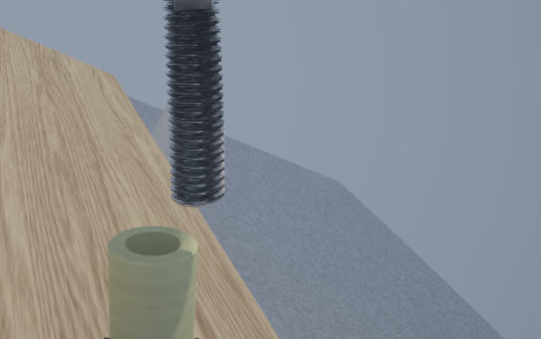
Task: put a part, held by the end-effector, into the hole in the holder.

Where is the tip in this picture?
[197, 197]
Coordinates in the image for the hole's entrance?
[152, 243]
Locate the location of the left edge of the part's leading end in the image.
[171, 198]
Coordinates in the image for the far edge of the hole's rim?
[153, 231]
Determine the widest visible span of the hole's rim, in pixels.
56
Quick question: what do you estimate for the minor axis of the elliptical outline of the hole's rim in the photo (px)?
24
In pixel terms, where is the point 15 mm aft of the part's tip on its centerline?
[195, 96]
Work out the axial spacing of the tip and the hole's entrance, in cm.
1.1
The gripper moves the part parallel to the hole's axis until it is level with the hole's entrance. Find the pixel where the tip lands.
[195, 263]
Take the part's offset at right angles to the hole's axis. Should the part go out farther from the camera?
Yes
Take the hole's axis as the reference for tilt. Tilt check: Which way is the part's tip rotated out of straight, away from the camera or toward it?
The tip is rotated 2° away from the camera.
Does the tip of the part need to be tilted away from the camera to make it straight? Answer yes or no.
no
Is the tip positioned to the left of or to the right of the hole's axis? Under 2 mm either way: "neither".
right
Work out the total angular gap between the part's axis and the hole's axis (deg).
3
